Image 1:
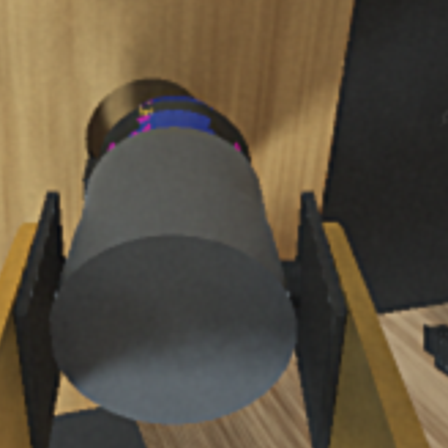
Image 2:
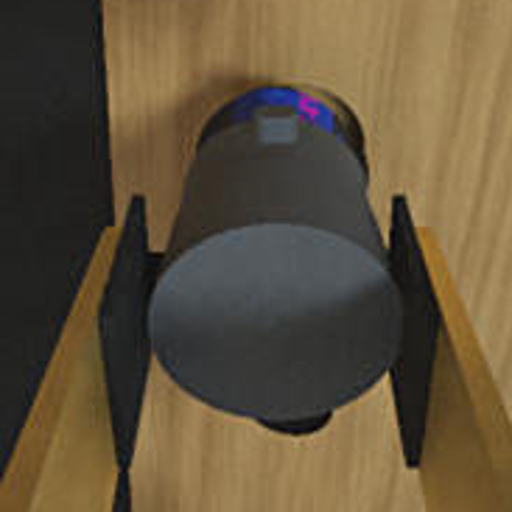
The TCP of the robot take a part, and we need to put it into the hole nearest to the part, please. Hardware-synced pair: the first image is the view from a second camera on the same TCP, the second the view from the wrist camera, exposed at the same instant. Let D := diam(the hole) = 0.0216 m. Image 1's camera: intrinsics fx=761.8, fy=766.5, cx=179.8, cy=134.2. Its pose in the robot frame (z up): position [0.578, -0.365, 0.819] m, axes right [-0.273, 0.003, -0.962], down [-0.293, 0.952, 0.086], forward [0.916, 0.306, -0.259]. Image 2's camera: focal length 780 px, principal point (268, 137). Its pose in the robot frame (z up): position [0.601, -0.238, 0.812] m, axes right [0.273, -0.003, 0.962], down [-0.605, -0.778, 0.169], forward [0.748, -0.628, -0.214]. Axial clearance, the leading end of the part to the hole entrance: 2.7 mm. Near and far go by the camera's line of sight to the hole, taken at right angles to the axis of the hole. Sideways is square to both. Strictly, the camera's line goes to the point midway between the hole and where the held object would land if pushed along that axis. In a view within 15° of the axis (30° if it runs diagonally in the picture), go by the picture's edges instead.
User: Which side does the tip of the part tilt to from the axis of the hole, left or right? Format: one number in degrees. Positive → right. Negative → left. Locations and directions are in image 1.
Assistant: 14

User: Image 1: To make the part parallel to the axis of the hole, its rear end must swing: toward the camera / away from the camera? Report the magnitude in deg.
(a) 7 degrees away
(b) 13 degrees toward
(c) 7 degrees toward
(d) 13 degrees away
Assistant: a

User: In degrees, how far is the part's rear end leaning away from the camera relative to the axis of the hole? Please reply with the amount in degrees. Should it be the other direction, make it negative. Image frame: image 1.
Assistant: -7

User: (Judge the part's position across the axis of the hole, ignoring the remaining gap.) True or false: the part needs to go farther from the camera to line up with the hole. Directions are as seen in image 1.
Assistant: False

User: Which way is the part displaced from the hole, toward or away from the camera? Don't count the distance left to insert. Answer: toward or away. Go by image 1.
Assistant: away
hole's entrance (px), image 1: (145, 134)
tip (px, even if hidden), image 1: (175, 145)
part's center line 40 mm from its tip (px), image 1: (173, 296)
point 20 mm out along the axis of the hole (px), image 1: (175, 194)
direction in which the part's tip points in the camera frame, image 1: [0.00, -0.47, 0.88]
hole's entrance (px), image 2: (303, 140)
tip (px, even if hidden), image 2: (274, 137)
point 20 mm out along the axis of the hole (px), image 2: (273, 201)
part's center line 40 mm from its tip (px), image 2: (275, 288)
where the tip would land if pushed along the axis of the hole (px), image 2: (278, 130)
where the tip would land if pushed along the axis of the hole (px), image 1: (171, 138)

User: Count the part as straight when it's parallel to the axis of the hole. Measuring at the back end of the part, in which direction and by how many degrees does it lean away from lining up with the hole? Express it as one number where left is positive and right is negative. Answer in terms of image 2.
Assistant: -14°
